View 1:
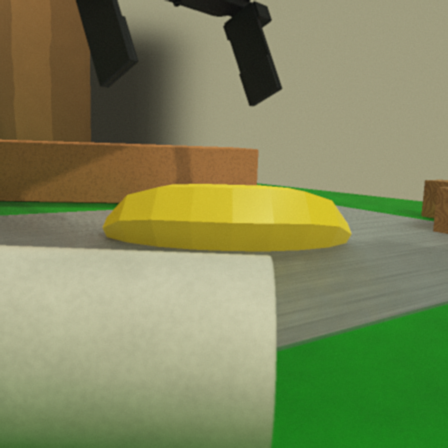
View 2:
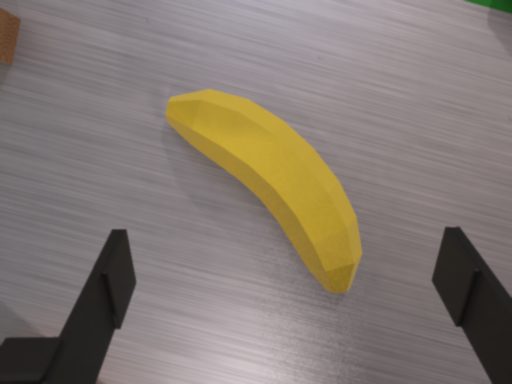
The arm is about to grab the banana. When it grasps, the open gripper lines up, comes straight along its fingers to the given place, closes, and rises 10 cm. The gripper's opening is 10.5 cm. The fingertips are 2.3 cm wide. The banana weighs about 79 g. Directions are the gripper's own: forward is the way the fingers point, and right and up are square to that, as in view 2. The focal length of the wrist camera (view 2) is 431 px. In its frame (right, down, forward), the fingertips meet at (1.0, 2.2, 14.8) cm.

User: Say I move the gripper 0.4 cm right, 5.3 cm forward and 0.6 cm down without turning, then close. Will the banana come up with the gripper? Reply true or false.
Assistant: false
